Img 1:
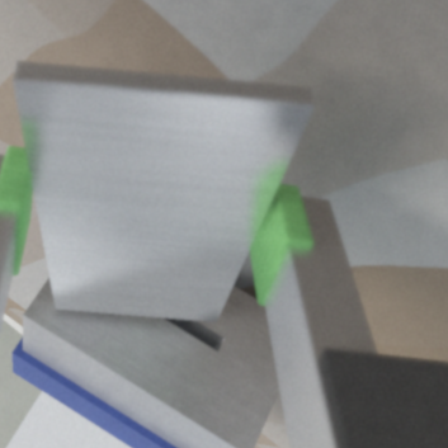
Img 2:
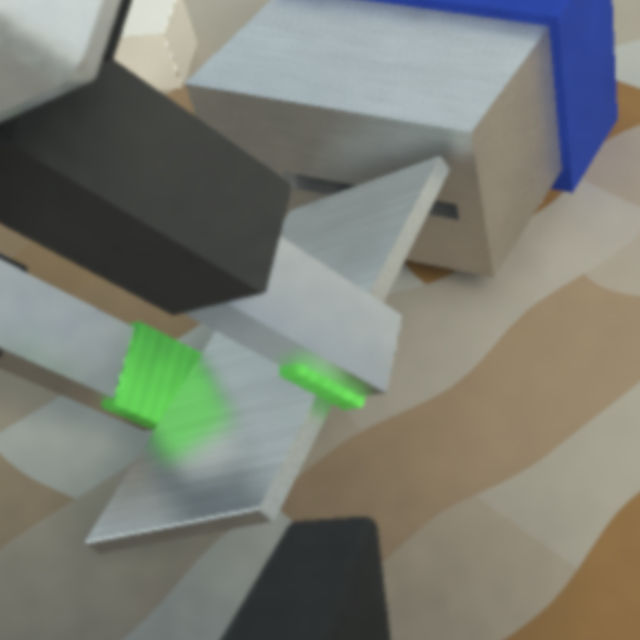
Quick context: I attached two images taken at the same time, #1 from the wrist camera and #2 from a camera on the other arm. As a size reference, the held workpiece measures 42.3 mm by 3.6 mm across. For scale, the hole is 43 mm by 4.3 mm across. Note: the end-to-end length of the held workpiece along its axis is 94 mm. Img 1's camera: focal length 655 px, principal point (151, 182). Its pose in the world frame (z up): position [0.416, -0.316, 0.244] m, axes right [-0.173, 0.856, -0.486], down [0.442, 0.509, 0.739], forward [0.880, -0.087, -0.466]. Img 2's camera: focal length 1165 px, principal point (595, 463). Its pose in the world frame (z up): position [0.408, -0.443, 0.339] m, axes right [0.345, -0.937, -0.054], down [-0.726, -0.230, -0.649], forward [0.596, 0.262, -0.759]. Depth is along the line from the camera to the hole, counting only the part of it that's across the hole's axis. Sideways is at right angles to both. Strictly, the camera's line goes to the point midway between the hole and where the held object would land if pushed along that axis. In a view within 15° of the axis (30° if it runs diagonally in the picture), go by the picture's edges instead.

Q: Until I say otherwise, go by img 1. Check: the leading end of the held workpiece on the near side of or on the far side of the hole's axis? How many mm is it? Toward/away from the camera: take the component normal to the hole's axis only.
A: 5 mm to the near side
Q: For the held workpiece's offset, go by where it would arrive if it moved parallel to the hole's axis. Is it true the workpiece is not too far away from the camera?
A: Yes
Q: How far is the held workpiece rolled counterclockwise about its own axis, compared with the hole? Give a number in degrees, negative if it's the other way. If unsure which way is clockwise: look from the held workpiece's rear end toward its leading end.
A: 26
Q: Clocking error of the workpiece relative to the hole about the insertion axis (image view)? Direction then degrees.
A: CCW 26 deg
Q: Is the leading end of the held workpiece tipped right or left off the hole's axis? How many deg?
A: 8 degrees right
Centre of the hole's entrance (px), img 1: (153, 303)
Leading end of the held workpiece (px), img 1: (136, 309)
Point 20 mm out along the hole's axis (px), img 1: (167, 280)
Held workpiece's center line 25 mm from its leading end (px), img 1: (141, 272)
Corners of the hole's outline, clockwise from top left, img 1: (90, 256), (224, 338), (217, 351), (82, 268)
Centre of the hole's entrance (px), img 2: (370, 195)
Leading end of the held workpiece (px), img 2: (367, 190)
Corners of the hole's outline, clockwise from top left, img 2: (283, 171), (456, 204), (459, 220), (288, 187)
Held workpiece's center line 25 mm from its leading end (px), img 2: (325, 265)
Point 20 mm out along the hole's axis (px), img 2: (326, 251)
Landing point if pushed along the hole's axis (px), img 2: (377, 177)
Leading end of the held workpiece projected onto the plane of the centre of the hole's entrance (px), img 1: (134, 314)
